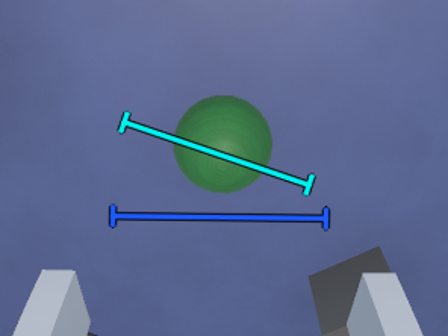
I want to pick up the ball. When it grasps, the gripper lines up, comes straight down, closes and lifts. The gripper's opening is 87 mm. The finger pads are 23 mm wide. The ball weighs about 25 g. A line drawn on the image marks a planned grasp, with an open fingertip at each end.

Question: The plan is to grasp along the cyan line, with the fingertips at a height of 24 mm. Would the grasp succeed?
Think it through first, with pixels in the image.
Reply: Open fingertips: (124, 122) and (308, 184)
Way in: clear.
The fingers overlap it by 19 mm from their tips.
Width at the pads: 41 mm
Once gripped, the pads press on it about 10° from head-on.
Weight: about 25 g
Center of mass: (222, 144), 3 mm horizontally from the middle of where it's gripped
The pads can hold that.
Answer: Yes
